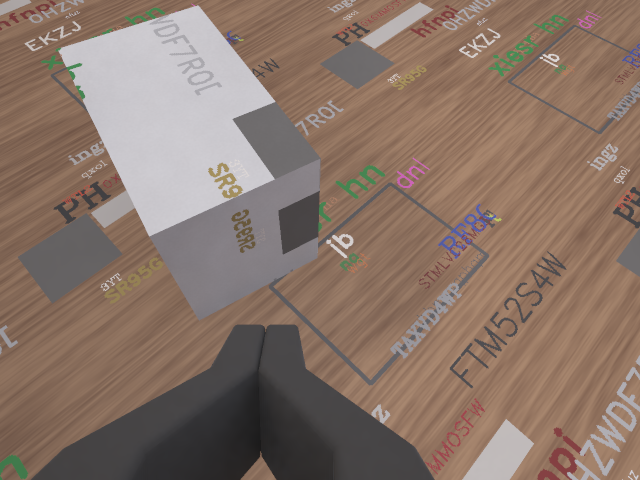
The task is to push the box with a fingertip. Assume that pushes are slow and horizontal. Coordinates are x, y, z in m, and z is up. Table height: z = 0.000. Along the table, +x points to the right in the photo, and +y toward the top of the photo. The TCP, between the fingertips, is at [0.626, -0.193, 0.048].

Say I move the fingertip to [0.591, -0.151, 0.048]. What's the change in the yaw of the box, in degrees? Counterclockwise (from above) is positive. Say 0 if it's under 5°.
-16

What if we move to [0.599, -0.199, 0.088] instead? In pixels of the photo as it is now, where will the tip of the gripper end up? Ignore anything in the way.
[62, 335]
